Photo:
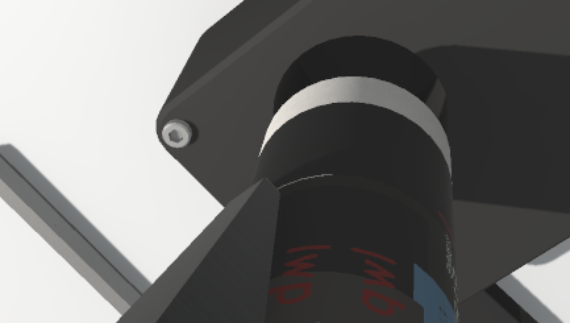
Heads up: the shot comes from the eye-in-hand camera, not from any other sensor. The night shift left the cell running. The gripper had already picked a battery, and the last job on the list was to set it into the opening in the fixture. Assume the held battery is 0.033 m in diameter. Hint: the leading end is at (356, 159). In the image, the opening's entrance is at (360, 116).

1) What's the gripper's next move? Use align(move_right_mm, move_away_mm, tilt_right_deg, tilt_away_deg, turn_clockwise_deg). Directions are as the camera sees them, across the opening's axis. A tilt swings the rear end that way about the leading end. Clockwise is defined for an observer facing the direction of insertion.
align(-0.2, 0.3, 0, 0, 0)
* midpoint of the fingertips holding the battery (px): (340, 275)
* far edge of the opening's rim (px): (351, 190)
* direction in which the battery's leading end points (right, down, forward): [0.06, -0.38, 0.92]
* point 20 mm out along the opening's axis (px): (353, 172)
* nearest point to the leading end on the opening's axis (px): (354, 161)
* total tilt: 0 degrees
